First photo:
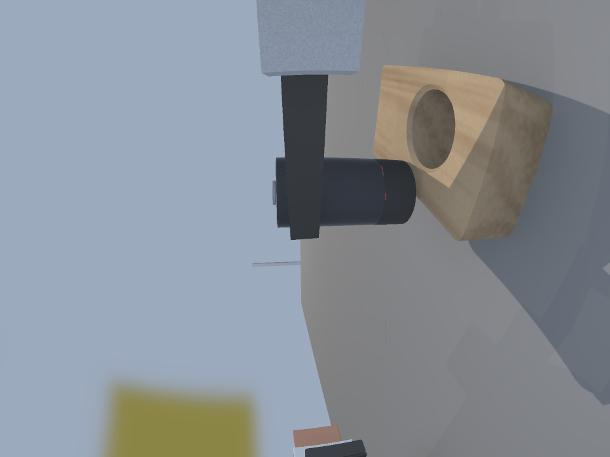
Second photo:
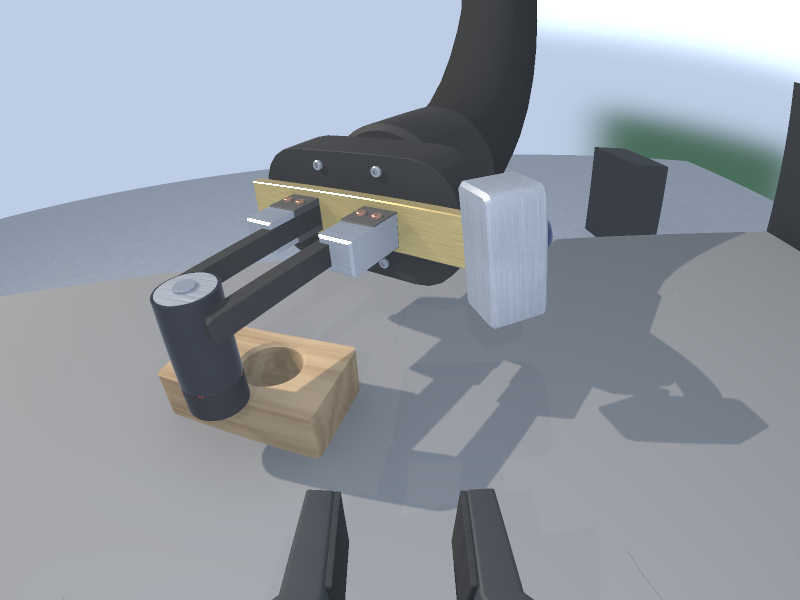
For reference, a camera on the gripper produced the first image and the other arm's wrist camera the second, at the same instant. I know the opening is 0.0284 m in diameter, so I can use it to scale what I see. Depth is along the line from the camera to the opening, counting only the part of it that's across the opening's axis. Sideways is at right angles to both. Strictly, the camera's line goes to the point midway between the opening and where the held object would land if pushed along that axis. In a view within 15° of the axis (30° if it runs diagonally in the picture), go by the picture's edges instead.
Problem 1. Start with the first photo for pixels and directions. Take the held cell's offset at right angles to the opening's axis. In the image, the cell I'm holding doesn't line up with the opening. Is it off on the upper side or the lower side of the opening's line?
lower
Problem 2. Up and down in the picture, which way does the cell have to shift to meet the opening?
Up
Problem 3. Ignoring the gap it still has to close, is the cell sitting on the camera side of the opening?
No
